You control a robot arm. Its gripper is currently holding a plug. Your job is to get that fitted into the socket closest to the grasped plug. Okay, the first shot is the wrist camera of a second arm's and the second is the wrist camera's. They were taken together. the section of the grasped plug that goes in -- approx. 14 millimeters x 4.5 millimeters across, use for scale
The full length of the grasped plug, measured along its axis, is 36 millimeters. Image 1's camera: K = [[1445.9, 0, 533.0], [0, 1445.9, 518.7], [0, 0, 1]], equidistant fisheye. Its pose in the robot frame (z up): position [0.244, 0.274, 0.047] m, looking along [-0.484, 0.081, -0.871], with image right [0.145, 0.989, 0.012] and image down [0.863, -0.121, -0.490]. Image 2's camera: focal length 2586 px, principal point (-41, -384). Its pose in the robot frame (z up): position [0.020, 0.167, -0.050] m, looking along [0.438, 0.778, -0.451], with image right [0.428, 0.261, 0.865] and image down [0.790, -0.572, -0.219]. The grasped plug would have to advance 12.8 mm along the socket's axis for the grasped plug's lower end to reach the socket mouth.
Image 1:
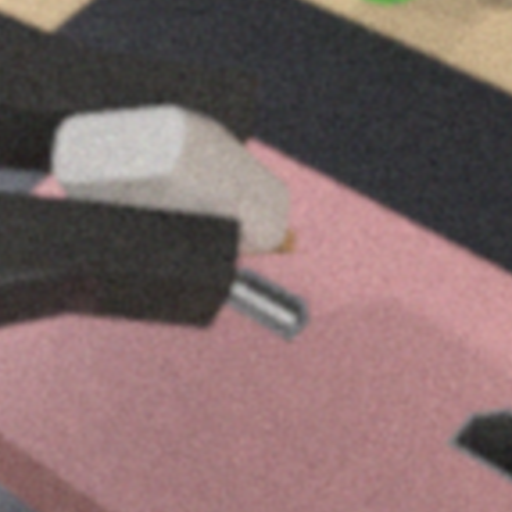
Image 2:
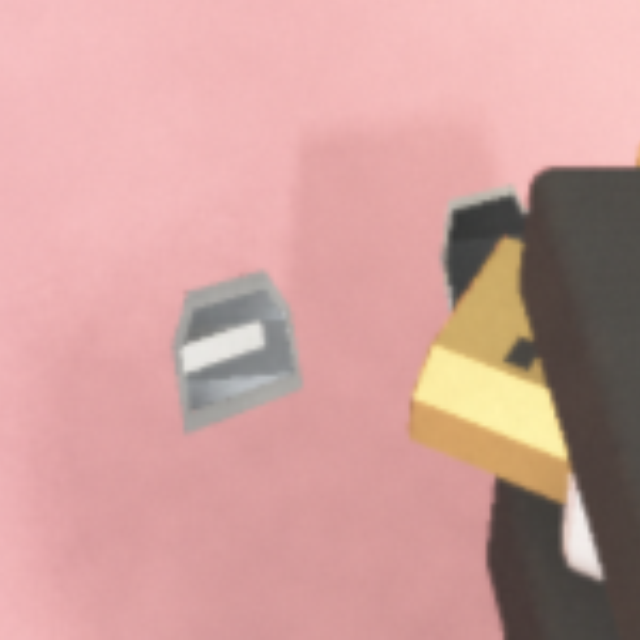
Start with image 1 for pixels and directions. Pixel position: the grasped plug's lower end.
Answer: (247, 239)

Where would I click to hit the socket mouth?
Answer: (261, 299)

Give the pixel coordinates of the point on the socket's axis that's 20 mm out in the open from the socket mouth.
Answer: (239, 203)

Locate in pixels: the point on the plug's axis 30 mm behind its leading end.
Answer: (140, 162)

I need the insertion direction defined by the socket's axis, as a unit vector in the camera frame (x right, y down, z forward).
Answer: [-0.01, 0.49, 0.87]

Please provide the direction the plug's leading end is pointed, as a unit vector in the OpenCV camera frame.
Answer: [0.23, 0.12, 0.97]

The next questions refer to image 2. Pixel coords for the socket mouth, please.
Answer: (236, 345)

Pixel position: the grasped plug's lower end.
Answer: (463, 322)

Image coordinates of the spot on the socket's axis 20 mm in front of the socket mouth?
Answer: (598, 308)

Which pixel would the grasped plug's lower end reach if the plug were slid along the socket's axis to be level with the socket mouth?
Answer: (236, 344)

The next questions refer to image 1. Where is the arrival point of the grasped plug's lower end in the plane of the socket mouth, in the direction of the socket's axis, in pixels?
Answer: (261, 299)

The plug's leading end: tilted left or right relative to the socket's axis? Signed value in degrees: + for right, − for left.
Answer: +19

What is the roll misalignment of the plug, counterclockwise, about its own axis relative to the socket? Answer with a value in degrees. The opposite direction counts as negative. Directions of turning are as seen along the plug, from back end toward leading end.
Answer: +29

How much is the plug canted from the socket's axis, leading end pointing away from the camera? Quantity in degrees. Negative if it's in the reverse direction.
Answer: +18

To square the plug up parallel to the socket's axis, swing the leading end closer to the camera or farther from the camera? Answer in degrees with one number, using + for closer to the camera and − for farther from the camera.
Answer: +18

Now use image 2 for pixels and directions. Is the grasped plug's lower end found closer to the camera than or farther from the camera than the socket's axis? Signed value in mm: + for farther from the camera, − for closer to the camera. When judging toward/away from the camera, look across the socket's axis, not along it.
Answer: 0.0
